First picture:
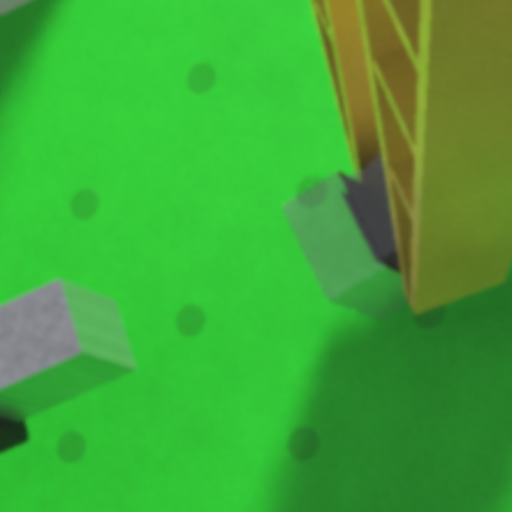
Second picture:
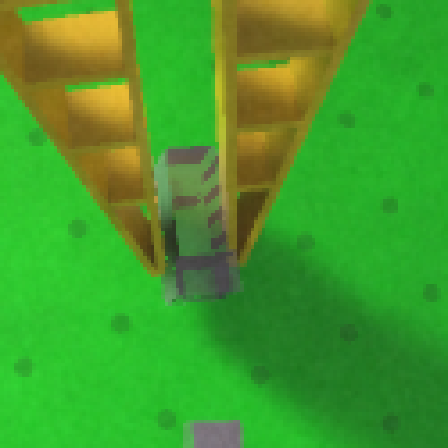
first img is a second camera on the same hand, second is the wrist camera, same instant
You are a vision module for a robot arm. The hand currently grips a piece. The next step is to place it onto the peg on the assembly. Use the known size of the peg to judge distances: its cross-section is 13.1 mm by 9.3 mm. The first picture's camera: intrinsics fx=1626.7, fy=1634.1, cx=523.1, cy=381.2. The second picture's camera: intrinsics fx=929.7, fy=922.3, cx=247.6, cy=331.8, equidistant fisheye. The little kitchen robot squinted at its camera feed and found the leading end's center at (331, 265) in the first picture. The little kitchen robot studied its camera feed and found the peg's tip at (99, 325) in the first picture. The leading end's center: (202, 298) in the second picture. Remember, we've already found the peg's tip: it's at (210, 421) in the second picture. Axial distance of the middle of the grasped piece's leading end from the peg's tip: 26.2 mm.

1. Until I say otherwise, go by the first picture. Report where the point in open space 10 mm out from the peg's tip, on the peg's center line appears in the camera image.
(173, 292)
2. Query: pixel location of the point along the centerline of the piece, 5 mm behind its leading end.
(365, 244)
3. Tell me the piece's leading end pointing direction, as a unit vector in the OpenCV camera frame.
[-0.85, 0.49, 0.20]
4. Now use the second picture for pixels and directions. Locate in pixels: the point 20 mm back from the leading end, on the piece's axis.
(189, 205)
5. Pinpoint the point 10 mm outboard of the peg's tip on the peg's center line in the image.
(209, 370)
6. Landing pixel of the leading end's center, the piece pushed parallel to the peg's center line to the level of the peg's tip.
(205, 422)
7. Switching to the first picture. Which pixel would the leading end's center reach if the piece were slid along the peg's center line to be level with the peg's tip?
(145, 347)
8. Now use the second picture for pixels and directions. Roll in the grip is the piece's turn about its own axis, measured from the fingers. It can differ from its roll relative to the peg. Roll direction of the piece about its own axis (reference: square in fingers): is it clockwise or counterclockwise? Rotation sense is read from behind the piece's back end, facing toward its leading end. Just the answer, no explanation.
counterclockwise
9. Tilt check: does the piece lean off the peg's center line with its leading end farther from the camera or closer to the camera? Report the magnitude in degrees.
4° farther
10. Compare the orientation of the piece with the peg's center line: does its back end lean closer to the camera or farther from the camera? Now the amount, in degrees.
4° closer
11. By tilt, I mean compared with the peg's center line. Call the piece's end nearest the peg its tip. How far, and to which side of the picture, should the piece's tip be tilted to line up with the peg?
6° to the left
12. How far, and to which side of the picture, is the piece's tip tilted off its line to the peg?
6° to the right
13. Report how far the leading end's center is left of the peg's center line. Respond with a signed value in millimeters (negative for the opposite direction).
+1.0
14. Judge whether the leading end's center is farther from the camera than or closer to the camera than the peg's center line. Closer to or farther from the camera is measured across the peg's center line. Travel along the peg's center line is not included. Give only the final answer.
farther
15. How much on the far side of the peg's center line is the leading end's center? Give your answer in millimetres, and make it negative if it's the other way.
+10.8
